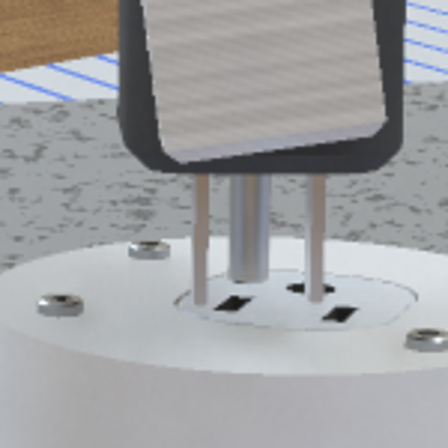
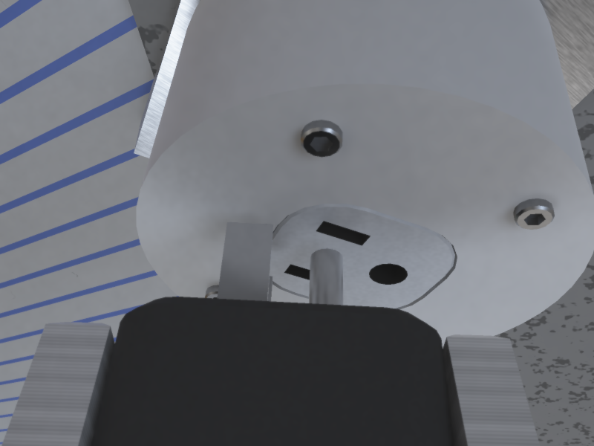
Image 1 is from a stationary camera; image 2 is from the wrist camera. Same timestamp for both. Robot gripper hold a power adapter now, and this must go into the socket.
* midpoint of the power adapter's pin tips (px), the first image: (252, 291)
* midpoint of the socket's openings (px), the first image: (298, 299)
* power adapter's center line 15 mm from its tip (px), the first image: (255, 160)
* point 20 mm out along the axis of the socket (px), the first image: (306, 132)
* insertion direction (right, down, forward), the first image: [-0.06, 0.99, 0.13]
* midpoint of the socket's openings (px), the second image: (355, 264)
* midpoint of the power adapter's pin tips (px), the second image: (286, 253)
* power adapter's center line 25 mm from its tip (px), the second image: (276, 419)
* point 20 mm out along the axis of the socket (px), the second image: (351, 384)
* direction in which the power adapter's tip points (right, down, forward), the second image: [0.04, -0.79, 0.62]
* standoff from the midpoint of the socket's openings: 3.4 mm
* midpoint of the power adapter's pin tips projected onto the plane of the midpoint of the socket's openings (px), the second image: (288, 234)
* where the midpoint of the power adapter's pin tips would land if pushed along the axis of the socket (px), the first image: (251, 320)

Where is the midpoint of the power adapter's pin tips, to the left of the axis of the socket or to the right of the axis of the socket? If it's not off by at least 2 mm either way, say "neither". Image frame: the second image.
left

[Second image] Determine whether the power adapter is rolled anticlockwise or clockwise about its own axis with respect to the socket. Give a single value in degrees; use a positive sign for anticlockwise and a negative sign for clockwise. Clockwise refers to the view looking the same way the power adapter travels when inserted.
21

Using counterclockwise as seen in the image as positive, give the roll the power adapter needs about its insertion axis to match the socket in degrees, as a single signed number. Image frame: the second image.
-21

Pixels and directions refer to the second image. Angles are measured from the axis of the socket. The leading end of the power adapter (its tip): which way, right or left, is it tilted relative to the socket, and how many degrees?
Left, 2°

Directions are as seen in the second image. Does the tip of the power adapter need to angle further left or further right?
Further right

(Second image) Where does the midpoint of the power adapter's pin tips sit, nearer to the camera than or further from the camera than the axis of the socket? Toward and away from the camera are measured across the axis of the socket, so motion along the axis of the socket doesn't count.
nearer

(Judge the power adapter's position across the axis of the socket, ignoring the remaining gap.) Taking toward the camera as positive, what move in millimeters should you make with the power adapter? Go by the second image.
-6.6 mm

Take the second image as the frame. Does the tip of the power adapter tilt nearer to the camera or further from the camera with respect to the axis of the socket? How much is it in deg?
further, 1 deg

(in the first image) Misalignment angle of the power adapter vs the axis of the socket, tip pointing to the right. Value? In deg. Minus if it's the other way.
1

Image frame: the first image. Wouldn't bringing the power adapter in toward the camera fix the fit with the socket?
No

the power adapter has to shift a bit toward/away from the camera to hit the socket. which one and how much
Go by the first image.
away, 11.2 mm
